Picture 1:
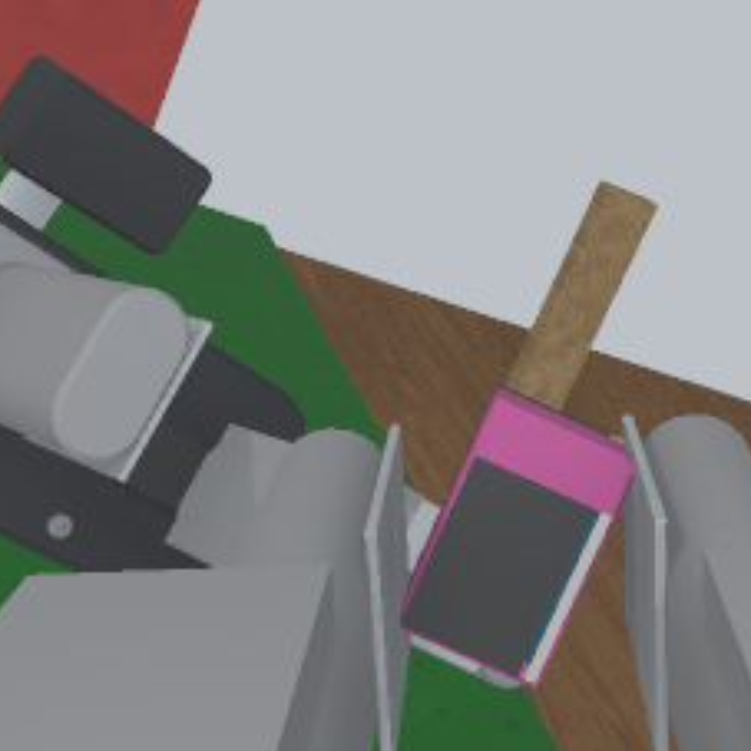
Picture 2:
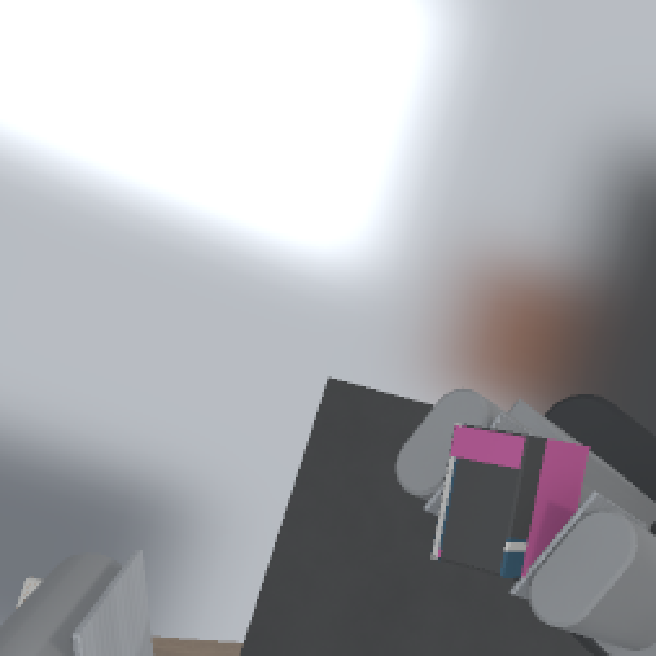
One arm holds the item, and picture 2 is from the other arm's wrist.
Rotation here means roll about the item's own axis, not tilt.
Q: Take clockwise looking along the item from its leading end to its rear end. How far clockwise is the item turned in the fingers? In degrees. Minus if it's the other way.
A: -27

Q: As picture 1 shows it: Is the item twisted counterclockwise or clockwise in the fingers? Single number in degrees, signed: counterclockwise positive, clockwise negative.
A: -27

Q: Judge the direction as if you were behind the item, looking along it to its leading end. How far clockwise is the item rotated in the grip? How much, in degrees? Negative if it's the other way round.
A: 27
